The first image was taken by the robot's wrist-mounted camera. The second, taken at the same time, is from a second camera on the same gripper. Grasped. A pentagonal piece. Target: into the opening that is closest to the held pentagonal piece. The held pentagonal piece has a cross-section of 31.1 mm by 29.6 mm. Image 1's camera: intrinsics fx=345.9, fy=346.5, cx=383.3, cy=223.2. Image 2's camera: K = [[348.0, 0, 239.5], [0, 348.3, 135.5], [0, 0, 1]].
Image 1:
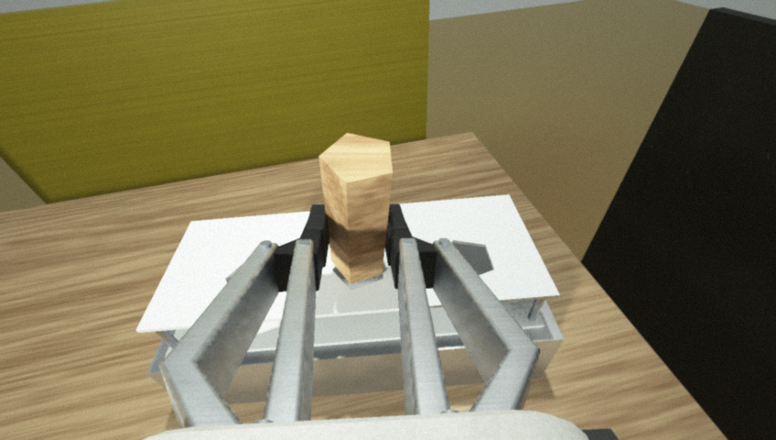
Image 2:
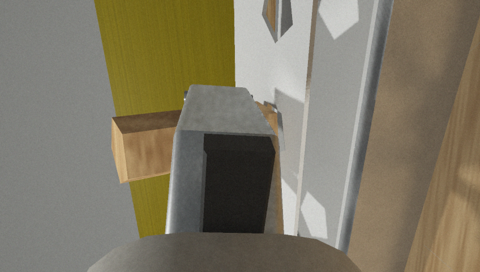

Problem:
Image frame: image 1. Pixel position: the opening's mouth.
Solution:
(359, 267)
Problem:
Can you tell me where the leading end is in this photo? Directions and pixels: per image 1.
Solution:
(359, 260)
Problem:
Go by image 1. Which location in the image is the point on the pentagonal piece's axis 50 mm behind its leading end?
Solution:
(359, 203)
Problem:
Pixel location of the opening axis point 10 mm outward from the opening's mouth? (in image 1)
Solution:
(357, 256)
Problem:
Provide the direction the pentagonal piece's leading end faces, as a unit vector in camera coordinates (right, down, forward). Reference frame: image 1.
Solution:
[-0.05, 0.63, 0.78]
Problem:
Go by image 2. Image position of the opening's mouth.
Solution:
(271, 129)
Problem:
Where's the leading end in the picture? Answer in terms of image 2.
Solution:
(263, 129)
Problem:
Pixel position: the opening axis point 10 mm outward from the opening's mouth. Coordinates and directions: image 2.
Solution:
(255, 132)
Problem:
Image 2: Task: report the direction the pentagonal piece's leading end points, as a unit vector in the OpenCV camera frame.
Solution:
[0.86, -0.14, 0.49]
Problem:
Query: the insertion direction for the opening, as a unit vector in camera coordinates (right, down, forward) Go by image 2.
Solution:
[0.92, -0.18, 0.34]
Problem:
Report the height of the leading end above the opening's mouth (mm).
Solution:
4 mm
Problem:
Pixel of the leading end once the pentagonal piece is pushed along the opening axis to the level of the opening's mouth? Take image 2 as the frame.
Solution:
(270, 127)
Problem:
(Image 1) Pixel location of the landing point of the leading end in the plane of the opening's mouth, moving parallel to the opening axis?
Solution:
(359, 264)
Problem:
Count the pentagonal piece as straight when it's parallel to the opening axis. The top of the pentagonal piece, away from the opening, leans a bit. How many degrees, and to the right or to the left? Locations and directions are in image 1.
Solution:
5° to the right
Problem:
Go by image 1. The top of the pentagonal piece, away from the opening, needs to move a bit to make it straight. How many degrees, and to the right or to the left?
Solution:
5° to the left
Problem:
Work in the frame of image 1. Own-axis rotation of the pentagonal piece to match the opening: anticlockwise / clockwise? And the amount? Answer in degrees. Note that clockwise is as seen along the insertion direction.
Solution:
0°
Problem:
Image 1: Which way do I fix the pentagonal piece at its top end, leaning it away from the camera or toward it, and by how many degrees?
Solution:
Away from the camera, 9°
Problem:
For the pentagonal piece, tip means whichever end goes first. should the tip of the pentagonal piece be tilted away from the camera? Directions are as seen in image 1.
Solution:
no
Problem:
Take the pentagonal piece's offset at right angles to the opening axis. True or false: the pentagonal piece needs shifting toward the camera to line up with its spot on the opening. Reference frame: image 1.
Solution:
True
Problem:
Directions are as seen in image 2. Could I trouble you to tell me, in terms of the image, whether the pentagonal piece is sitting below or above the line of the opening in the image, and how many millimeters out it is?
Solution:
Above, 1 mm
